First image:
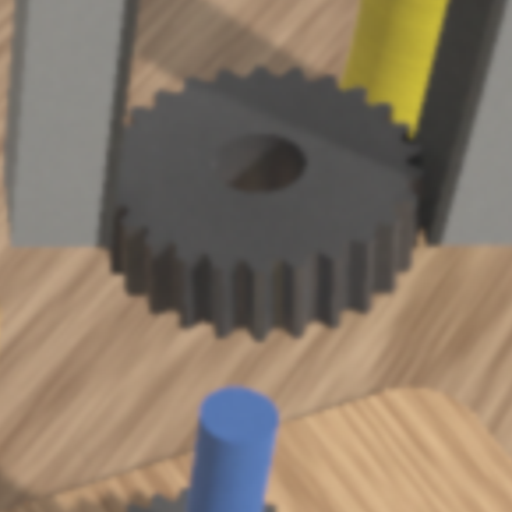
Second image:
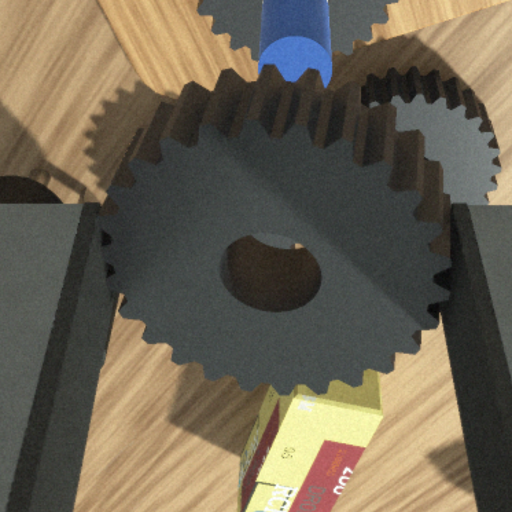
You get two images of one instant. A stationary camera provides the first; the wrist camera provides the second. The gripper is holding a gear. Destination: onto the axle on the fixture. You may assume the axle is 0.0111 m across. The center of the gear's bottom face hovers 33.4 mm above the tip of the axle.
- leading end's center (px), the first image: (260, 233)
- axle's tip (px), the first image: (239, 415)
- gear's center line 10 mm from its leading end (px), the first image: (259, 171)
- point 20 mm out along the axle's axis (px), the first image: (256, 307)
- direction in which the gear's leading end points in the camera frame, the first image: [0.07, 0.69, 0.72]
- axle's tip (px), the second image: (295, 69)
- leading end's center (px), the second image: (284, 212)
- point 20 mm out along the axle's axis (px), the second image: (294, 145)
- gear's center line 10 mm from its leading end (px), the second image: (271, 266)
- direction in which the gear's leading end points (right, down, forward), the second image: [0.12, -0.61, 0.78]
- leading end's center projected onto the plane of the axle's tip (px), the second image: (286, 73)
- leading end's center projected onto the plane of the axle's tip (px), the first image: (230, 418)
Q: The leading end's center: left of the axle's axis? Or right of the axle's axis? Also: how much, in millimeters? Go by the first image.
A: left, 1 mm
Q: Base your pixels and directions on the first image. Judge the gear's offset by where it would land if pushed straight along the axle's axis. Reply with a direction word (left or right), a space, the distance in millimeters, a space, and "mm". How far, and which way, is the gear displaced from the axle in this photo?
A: left 1 mm
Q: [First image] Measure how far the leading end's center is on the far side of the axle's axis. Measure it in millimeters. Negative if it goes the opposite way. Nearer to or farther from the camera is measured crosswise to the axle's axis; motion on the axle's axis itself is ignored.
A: -1
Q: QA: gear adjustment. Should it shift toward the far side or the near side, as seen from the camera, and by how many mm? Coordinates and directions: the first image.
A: Far side, 1 mm
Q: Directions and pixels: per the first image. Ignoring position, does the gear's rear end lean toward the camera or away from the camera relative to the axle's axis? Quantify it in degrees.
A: toward, 1°
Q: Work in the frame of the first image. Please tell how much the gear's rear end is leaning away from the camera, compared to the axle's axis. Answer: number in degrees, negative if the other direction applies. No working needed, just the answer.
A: -1
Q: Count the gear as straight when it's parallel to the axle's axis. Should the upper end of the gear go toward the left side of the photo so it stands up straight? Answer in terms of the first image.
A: No
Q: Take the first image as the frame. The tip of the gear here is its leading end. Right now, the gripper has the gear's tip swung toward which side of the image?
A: Right
